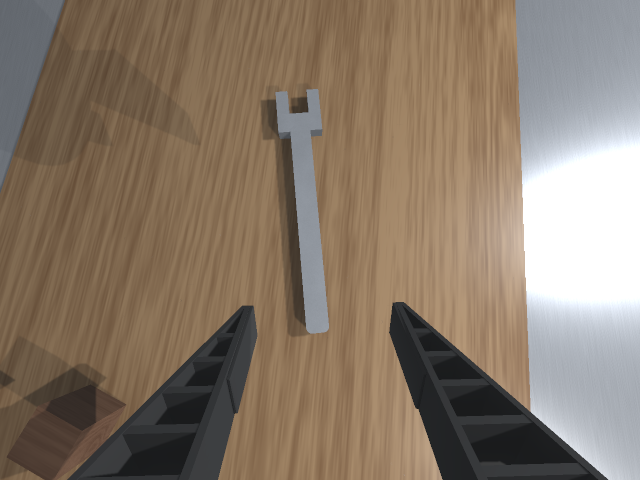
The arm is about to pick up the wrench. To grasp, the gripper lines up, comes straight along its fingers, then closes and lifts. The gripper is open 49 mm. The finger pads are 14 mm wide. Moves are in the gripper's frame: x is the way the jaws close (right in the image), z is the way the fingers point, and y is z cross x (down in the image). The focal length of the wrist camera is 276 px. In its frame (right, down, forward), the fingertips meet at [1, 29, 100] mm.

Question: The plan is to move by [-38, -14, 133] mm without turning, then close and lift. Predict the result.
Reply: A finger hits the wrench on the way in.
